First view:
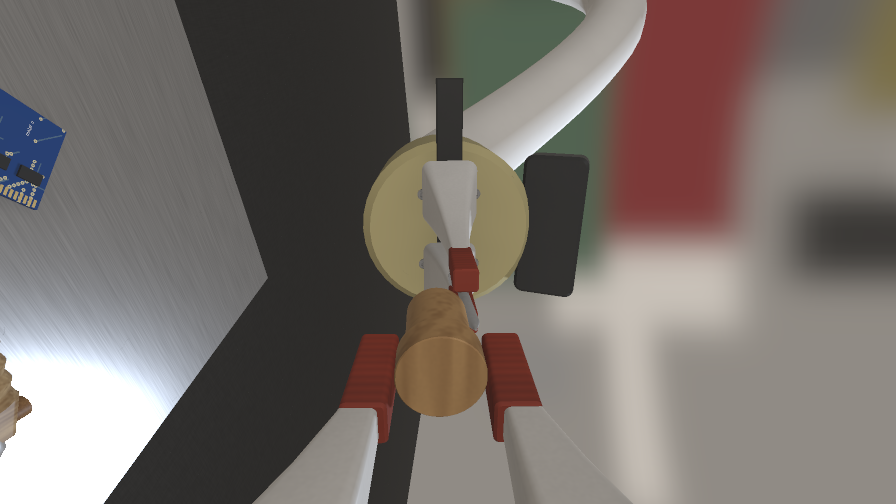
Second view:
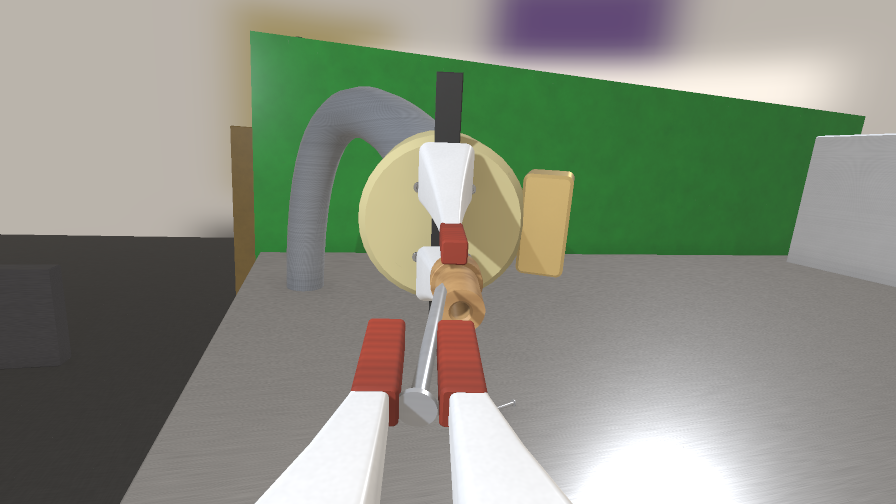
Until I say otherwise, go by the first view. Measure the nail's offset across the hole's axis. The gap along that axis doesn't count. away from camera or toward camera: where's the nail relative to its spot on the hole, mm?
away from camera, 7 mm

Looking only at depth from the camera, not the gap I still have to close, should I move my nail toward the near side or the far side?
Toward the near side.

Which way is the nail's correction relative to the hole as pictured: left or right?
Left

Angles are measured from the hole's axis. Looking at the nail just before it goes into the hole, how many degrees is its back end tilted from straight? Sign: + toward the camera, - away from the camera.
-6.7°

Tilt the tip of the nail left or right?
Left

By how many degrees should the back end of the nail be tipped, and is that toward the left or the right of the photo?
1.5°, toward the right.

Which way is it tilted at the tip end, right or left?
right
